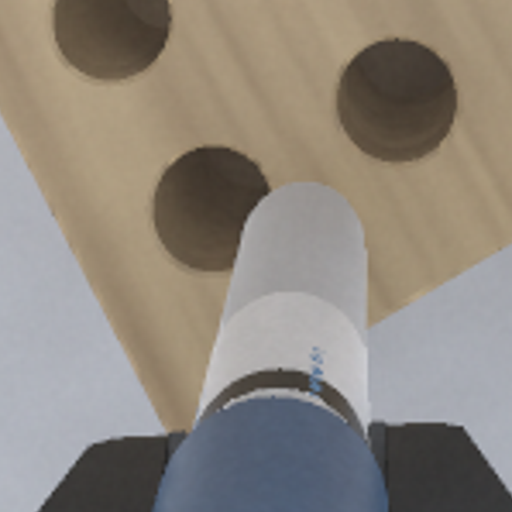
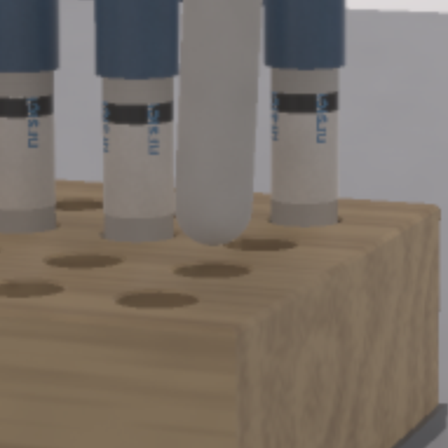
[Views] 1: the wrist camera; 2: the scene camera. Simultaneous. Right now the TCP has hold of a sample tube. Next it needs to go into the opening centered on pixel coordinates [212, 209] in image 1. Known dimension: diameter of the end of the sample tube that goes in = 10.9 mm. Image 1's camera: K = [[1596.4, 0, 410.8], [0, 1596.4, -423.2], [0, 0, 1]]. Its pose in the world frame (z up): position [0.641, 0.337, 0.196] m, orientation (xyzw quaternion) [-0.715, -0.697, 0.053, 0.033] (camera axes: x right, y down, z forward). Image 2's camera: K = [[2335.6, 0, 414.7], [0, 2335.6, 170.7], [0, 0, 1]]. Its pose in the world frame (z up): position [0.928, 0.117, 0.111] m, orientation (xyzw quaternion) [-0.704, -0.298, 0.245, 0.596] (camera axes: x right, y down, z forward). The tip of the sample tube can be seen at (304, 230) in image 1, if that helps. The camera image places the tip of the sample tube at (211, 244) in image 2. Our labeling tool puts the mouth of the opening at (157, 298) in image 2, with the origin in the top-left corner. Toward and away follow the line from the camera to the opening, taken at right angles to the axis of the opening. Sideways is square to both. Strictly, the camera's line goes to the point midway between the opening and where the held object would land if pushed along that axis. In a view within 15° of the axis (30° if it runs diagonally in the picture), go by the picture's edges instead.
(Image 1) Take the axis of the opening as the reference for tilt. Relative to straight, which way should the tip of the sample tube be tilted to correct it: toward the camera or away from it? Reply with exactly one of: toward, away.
toward
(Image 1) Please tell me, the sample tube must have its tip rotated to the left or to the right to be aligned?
To the right.
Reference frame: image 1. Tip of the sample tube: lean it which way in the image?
Right
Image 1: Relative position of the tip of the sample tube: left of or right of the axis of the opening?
right
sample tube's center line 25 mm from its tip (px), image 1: (294, 324)
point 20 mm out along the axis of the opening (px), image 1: (174, 276)
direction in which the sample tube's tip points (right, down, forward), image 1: [-0.03, 0.12, 0.99]
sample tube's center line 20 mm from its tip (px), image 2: (218, 101)
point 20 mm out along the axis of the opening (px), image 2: (156, 154)
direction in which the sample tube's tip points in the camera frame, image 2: [-0.06, 0.99, 0.12]
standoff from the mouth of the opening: 6.3 mm
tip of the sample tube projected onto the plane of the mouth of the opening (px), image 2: (211, 288)
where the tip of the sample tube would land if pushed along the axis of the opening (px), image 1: (311, 211)
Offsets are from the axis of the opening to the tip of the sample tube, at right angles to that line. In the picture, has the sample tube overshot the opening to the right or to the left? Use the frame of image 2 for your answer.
It has overshot to the right.
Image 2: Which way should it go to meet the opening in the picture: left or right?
Left
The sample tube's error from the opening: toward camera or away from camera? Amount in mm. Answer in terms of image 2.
Away from camera, 5.7 mm.
